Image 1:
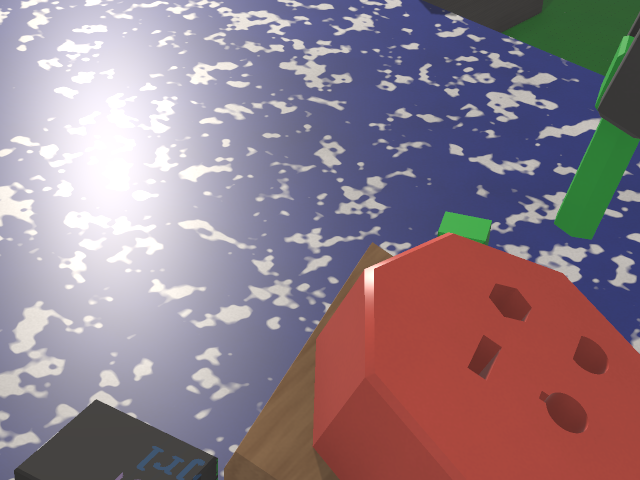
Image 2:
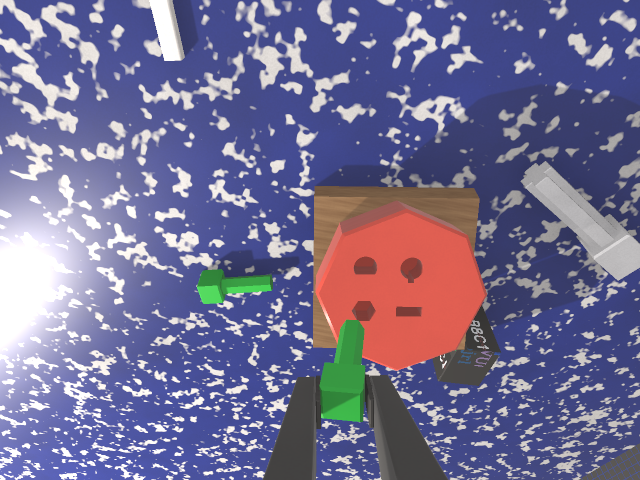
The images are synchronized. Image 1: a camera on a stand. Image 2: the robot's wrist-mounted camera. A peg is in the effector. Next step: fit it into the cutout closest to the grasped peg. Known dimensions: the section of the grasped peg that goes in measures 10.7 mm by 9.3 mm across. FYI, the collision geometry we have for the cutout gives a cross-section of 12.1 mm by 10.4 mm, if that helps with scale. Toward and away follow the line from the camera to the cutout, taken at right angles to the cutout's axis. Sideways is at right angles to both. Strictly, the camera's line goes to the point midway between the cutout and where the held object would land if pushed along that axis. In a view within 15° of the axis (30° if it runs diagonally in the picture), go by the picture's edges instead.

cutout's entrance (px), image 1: [510, 302]
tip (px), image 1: [574, 226]
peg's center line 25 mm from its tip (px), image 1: [618, 133]
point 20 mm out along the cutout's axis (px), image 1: [555, 247]
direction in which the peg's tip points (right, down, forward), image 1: [-0.30, 0.82, 0.49]
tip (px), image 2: [352, 328]
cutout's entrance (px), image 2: [363, 311]
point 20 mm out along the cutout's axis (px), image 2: [368, 328]
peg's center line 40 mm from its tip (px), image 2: [342, 396]
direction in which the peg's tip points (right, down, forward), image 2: [0.16, -0.42, 0.89]
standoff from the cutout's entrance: 23 mm
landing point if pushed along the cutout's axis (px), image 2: [349, 308]
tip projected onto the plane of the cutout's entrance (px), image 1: [522, 289]
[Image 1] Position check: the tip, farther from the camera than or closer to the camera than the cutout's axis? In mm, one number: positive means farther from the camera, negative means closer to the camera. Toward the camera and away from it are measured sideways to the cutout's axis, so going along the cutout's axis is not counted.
7
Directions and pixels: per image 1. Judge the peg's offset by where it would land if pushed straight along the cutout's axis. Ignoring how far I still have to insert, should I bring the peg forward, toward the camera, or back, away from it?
I should bring it forward.
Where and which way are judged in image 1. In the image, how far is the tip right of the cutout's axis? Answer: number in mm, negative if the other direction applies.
0
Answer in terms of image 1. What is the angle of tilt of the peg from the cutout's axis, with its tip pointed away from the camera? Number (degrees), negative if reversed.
-7
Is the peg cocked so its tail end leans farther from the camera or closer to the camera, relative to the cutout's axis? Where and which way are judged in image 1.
farther
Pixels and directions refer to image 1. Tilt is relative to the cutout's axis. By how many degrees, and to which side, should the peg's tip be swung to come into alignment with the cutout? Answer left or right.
13 degrees, left
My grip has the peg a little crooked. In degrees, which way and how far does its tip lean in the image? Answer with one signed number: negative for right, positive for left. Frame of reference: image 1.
-13°
